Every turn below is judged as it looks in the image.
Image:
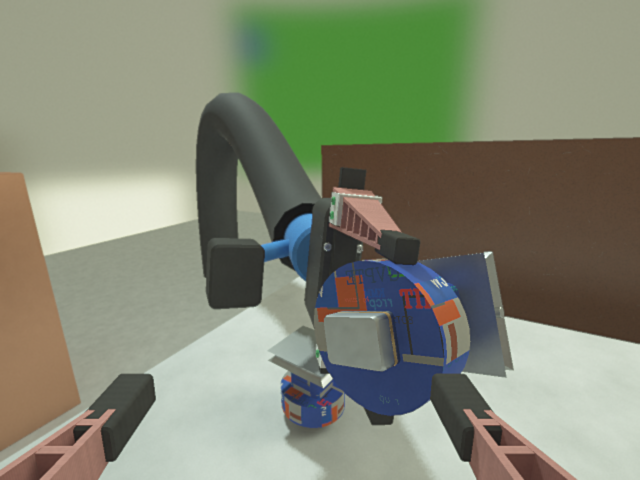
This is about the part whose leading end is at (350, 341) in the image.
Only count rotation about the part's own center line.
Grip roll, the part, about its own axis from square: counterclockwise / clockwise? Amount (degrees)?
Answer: counterclockwise, 20°
